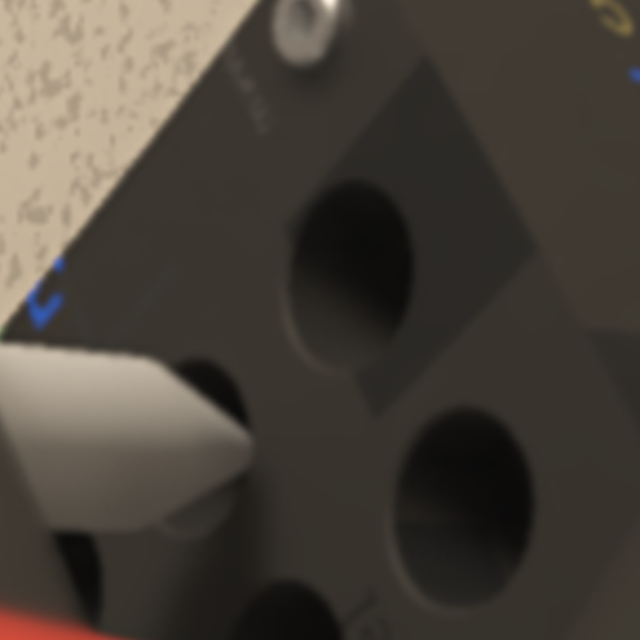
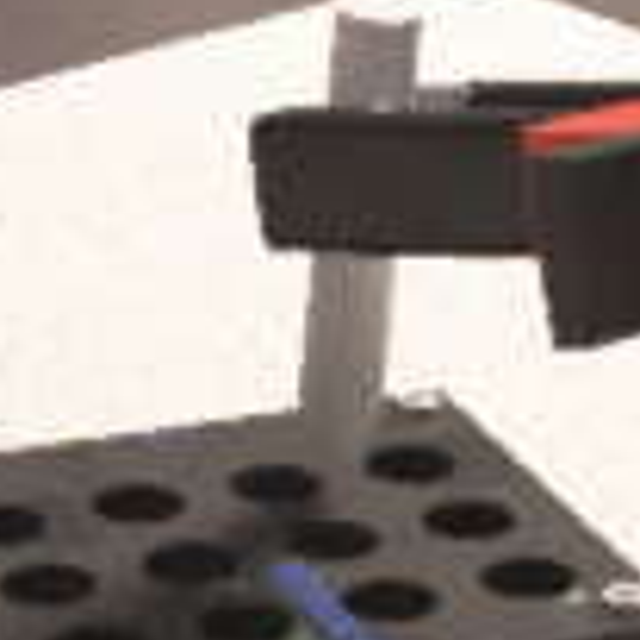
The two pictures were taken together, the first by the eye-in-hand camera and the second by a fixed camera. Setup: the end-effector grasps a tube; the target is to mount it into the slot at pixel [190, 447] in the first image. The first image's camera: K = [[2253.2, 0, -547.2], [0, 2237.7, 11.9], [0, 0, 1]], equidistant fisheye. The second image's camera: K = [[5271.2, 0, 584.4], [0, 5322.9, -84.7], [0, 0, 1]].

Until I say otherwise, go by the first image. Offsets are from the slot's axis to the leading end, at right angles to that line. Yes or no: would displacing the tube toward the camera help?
No

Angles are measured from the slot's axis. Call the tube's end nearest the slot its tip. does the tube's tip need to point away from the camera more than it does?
no
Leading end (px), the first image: [237, 451]
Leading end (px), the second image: [332, 475]
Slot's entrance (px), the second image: [274, 483]
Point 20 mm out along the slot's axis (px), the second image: [277, 318]
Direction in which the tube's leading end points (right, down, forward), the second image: [-0.11, 0.94, 0.31]
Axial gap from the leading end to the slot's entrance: 0.0020 m
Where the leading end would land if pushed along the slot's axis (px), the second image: [331, 491]
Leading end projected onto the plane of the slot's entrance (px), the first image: [262, 453]
